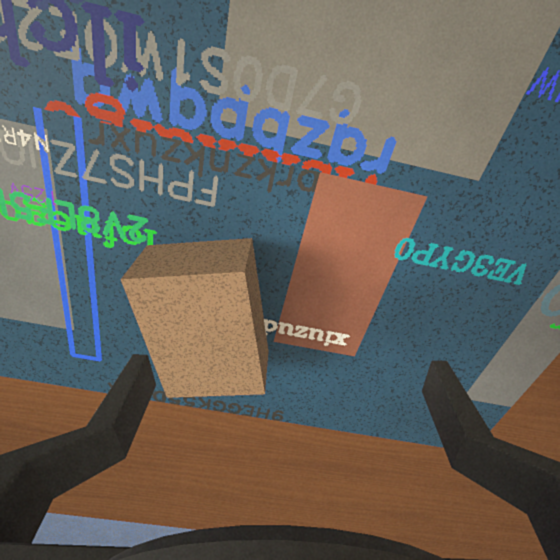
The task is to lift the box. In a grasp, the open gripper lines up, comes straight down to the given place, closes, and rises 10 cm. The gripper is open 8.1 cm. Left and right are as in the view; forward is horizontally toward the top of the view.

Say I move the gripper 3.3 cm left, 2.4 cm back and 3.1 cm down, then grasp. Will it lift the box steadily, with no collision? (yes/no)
yes

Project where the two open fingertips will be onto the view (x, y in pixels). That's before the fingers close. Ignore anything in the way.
(110, 353) and (306, 357)
